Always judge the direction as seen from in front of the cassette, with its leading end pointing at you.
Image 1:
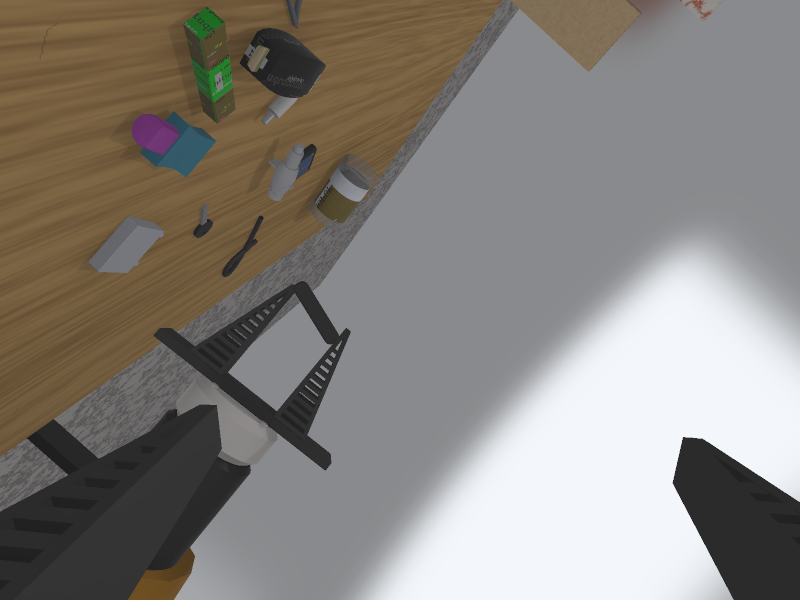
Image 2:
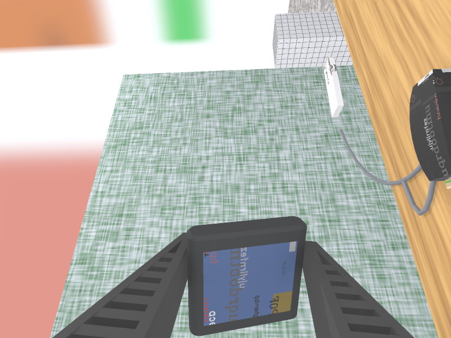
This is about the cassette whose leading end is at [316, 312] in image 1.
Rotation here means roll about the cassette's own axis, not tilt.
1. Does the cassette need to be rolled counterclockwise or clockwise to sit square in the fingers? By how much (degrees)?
19° counterclockwise

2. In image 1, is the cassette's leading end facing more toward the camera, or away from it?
Toward
